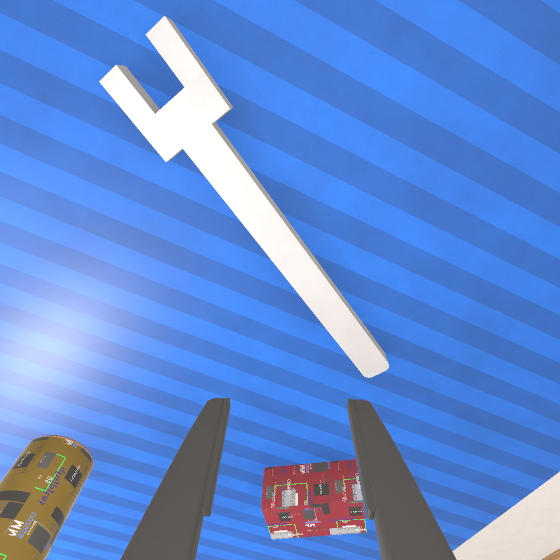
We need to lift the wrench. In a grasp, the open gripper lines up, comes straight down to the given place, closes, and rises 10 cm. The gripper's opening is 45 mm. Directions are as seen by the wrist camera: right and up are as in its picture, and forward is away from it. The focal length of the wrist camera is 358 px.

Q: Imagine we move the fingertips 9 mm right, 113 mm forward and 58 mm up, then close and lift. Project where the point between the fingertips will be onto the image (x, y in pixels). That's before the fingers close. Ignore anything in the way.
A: (297, 263)

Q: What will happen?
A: It swings in the fingers, since they grip too far from its center of mass.

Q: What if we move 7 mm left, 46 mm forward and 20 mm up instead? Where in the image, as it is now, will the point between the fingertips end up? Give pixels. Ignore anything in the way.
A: (272, 333)

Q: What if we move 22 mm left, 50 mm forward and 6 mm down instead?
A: (243, 381)
